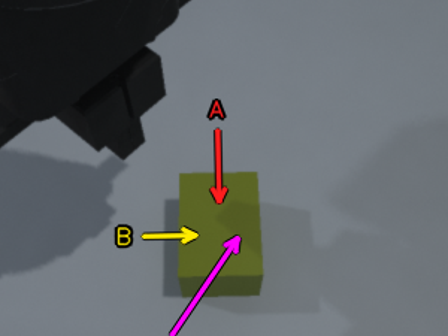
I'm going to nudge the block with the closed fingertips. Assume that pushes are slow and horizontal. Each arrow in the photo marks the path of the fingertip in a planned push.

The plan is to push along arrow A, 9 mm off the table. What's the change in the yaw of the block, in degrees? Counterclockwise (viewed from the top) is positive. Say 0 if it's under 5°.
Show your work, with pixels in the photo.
The push goes from (217, 130) to (219, 201).
In the photo, it goes mostly down.
The center of mass is at (219, 235). Projected to the push's height, it's at (219, 240).
The push's line passes through the center of mass.
Pushing down, through the center of mass, slides it with almost no turn.
Answer: 0
